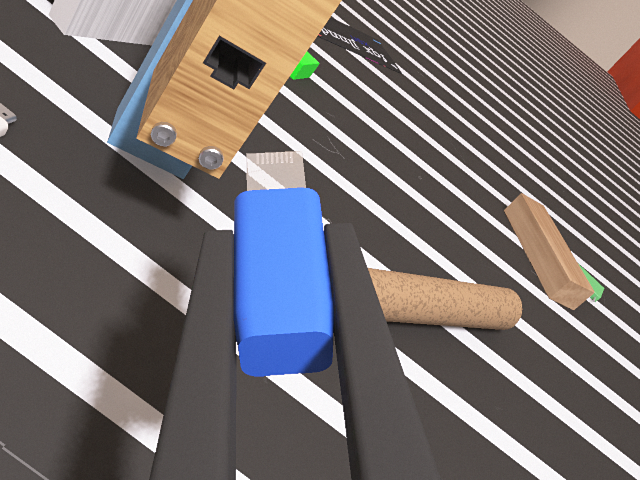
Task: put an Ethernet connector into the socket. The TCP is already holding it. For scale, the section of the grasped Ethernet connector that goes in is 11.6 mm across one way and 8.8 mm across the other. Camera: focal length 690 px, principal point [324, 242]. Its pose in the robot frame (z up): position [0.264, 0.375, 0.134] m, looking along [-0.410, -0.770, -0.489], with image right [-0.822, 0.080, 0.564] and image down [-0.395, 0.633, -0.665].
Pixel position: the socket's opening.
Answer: [234, 63]

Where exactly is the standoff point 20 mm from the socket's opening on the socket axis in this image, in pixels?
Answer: [232, 100]

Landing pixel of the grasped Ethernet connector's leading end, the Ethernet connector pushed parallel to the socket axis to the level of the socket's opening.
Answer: [271, 76]

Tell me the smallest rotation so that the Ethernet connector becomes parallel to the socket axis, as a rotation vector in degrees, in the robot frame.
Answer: [3, 0, -3]

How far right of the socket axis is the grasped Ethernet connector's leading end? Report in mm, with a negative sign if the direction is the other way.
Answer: 9.3

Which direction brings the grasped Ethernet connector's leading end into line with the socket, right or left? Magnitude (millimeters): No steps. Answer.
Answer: 9.3 mm left

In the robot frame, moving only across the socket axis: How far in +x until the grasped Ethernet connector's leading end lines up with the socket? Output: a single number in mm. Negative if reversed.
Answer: 9.8

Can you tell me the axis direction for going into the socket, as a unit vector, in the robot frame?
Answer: [0.00, -1.00, 0.00]

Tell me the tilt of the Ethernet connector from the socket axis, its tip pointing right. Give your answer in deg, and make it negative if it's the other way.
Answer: -1

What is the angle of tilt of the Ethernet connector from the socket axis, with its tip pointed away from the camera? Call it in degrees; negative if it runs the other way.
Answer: -4

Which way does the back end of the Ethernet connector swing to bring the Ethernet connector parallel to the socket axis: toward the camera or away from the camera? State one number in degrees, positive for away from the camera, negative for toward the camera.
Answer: -4

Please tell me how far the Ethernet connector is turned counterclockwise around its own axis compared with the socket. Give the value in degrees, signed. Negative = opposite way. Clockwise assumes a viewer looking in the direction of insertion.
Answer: 35

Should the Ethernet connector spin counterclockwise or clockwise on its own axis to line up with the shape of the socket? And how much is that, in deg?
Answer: 35° clockwise

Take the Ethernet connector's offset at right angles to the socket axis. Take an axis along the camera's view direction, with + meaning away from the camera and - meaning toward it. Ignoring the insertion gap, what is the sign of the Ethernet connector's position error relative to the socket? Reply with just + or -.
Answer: +
